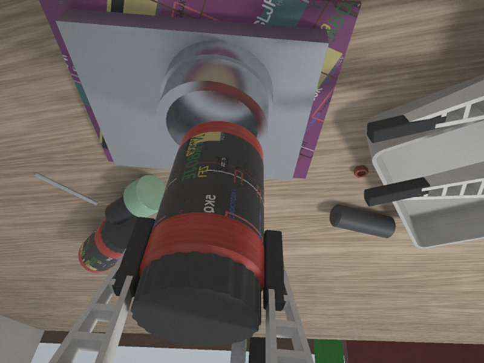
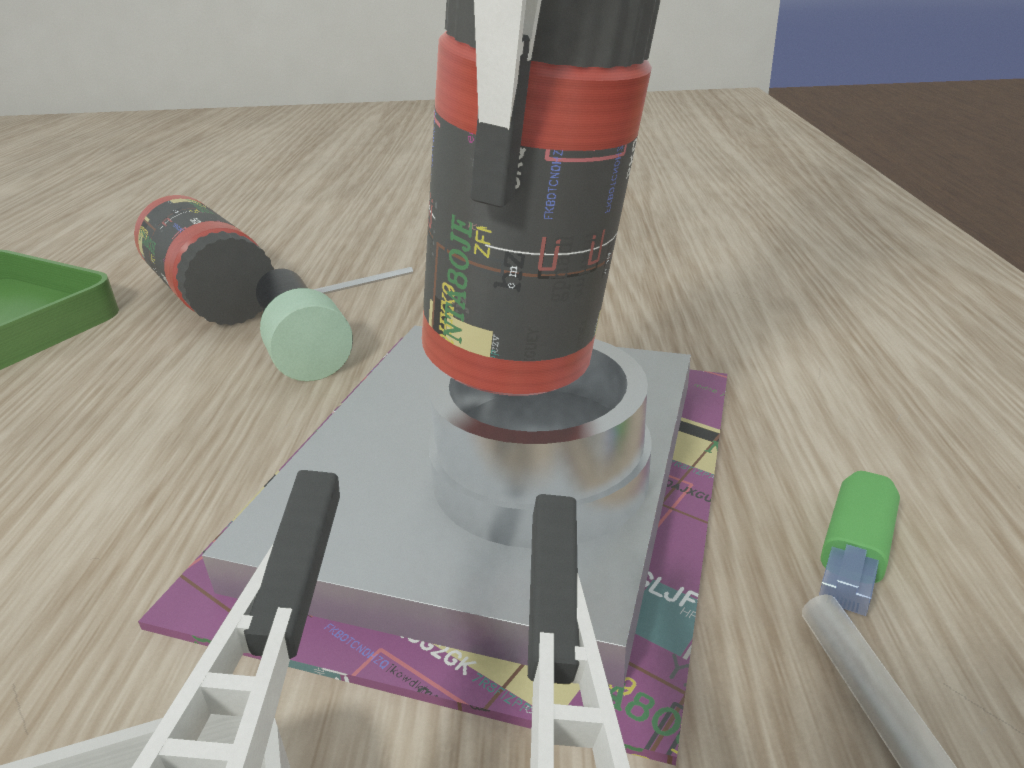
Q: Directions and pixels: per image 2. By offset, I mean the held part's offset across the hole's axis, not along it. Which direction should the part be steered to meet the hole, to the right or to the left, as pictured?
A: It should be steered to the right.
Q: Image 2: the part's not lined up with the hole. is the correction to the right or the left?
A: to the right
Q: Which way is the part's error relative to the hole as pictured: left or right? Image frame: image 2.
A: Left
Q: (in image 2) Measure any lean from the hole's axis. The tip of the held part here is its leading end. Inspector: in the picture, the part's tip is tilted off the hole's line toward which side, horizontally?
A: Left
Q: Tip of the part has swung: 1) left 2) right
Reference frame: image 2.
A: 1
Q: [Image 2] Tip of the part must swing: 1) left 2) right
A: 2
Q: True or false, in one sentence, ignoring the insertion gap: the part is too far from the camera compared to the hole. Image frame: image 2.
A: False, it is not too far from the camera.
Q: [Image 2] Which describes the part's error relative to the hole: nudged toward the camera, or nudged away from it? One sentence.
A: It's nudged toward the camera.
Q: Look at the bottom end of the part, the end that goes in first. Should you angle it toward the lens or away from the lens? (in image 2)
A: toward
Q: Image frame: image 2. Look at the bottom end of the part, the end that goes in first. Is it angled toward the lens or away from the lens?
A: away
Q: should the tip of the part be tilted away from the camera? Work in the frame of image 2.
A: no
